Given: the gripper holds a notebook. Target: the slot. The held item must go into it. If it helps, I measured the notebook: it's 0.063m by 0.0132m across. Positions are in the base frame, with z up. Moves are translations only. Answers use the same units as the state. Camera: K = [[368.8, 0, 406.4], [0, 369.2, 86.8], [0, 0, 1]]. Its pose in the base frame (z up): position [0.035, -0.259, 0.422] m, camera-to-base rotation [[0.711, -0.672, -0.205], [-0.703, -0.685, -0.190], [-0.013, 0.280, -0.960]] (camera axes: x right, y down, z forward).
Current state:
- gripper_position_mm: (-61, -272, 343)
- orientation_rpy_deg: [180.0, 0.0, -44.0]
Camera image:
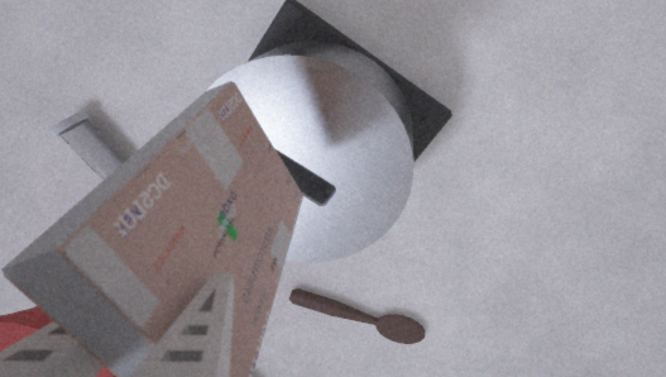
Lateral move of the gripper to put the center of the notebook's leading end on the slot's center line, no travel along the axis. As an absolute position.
(-82, -288, 343)
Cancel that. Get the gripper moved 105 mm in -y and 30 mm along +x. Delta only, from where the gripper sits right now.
(30, -105, 0)
